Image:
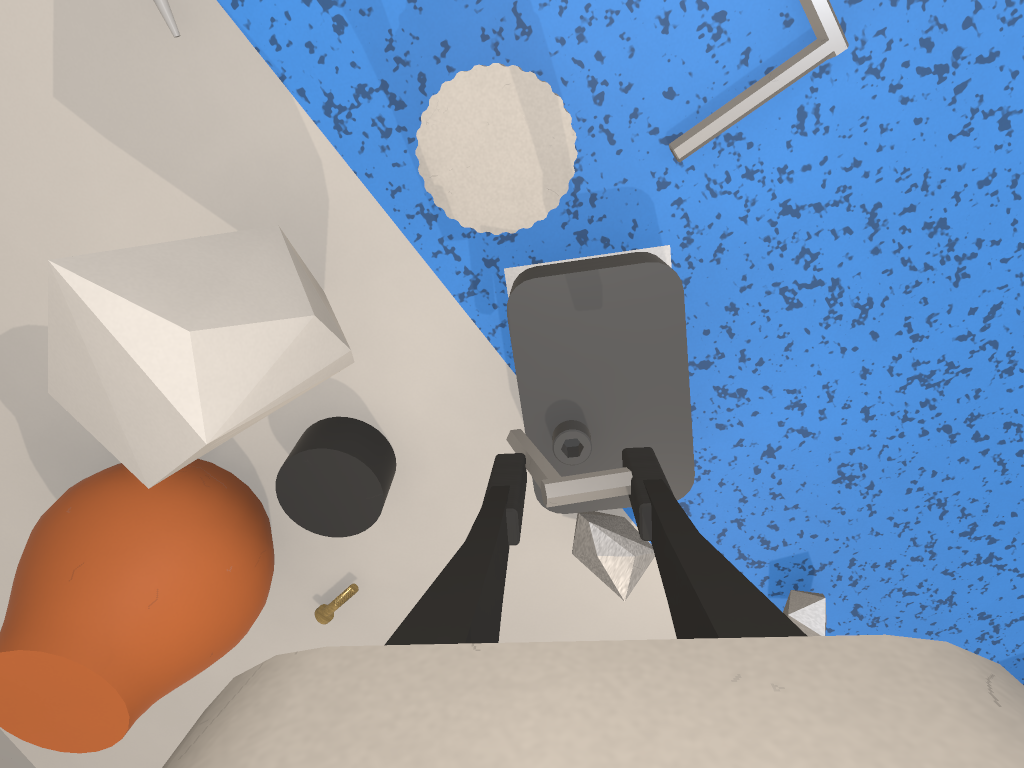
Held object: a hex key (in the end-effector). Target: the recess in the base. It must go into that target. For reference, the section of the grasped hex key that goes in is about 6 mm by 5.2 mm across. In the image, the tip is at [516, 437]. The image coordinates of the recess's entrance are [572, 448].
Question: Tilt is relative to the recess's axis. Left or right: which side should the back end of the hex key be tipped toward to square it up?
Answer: Left

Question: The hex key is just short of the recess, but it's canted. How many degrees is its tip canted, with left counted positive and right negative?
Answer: +14°

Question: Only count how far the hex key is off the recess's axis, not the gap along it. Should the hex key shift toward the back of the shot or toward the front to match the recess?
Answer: Toward the back

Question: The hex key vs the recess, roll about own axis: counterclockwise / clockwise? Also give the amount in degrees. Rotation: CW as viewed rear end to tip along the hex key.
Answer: 4° clockwise

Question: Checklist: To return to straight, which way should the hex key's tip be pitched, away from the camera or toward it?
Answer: The tip should be pitched 10° toward the camera.

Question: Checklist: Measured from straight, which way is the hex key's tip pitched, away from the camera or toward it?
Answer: The tip is pitched 10° away from the camera.
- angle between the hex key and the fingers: 15°
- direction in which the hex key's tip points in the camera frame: [-0.18, -0.16, 0.97]
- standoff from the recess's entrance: 0.0019 m
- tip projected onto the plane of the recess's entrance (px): [516, 435]
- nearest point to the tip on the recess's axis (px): [572, 451]
